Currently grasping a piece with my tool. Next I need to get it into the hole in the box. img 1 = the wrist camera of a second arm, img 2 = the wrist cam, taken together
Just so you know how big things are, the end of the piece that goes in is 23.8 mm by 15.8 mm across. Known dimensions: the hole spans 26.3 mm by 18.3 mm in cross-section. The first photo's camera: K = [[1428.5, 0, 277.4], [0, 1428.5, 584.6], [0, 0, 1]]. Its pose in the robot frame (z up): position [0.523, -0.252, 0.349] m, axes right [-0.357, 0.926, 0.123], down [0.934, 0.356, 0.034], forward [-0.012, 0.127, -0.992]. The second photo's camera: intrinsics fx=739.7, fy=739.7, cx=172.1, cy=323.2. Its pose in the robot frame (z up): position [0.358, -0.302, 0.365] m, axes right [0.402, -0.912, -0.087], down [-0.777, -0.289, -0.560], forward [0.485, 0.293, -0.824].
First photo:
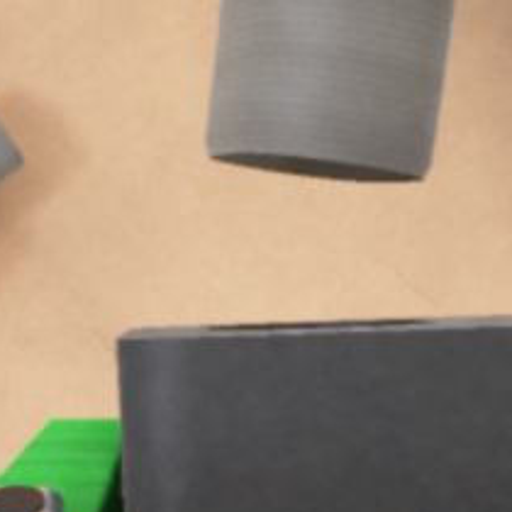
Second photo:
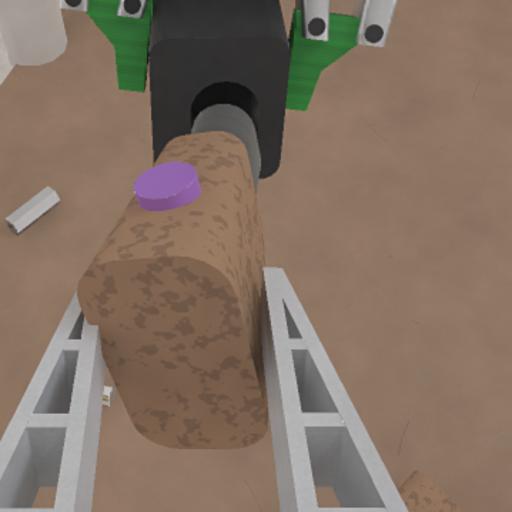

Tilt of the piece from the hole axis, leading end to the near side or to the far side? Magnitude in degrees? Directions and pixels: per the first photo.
far side, 1°

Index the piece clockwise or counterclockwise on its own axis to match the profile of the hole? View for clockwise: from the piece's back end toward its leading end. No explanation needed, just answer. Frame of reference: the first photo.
clockwise

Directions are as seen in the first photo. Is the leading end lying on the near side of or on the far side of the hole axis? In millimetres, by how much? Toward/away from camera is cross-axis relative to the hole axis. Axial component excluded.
near side, 2.4 mm

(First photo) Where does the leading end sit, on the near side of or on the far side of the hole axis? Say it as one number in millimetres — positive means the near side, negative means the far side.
2.4

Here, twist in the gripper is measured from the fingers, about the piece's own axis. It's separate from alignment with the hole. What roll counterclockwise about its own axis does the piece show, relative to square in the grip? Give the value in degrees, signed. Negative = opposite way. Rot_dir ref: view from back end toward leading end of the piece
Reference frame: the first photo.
13

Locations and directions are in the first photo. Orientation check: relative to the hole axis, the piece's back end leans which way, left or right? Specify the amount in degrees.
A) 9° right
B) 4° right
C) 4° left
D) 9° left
A

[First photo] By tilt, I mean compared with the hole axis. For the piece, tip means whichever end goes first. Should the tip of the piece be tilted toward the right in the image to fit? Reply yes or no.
yes

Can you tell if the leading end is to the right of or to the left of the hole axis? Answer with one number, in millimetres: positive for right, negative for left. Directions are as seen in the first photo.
-0.1
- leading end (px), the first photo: (312, 168)
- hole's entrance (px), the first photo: (317, 324)
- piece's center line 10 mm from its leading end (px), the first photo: (329, 37)
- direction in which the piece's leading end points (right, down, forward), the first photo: [-0.13, 0.97, 0.22]
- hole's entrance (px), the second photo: (224, 126)
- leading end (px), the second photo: (227, 144)
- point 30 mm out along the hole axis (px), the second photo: (229, 194)
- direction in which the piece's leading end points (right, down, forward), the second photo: [0.17, -0.70, 0.70]
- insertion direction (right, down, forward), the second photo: [0.01, -0.73, 0.69]
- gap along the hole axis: 12.4 mm
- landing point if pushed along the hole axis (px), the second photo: (225, 118)
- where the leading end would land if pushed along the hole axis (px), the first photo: (316, 325)
